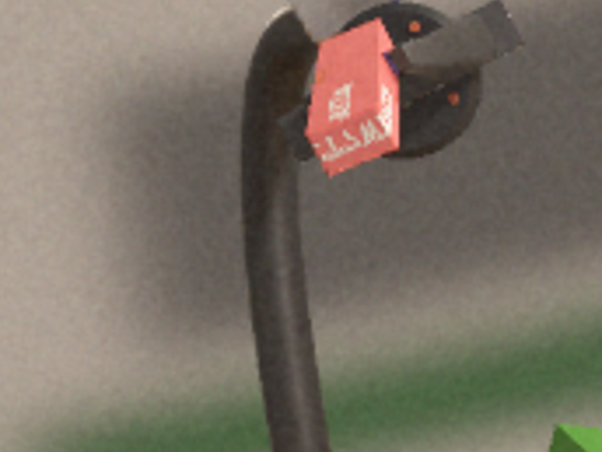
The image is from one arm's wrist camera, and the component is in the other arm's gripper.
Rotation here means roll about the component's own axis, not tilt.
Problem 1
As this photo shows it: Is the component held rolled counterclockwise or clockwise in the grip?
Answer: Clockwise
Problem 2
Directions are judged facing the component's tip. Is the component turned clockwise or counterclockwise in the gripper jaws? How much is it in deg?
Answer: Clockwise, 5°
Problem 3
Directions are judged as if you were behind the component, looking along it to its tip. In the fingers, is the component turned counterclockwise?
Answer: Yes
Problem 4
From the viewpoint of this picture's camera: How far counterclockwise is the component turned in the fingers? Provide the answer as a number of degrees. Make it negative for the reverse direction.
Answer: -5
